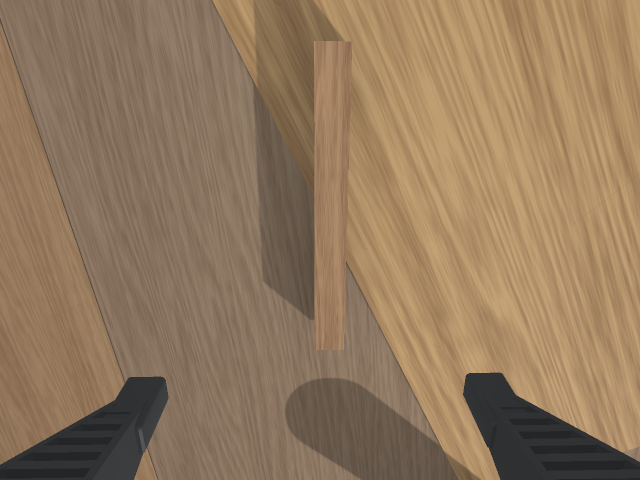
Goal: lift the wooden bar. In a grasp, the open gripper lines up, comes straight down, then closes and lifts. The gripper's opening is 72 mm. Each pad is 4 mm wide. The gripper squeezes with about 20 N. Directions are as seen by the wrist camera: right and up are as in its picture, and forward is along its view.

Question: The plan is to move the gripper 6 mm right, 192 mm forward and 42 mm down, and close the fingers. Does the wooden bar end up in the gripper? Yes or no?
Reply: No
